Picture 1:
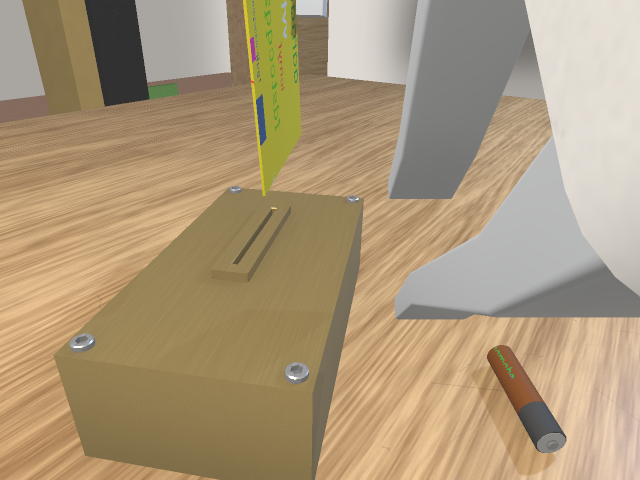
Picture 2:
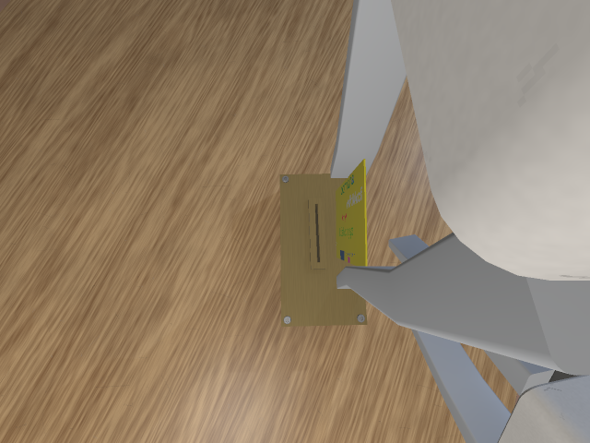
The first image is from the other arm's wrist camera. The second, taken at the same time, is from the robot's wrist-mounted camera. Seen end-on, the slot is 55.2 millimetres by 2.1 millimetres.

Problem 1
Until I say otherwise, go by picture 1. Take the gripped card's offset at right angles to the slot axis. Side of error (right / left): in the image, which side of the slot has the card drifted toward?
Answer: Right
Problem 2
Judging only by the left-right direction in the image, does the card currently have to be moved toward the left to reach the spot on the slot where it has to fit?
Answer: Yes
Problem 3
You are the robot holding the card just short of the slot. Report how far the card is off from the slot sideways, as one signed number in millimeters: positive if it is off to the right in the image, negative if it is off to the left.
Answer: +12 mm
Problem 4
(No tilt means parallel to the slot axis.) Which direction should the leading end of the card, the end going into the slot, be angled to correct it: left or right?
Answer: left
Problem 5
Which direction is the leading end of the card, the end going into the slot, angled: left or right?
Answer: right
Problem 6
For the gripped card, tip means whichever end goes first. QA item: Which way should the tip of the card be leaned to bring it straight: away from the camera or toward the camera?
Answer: The tip should be leaned 9° toward the camera.
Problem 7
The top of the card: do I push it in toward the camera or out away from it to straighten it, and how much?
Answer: Out away from the camera, 9 degrees
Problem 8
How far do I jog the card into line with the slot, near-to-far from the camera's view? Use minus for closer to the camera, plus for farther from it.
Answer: +3 mm
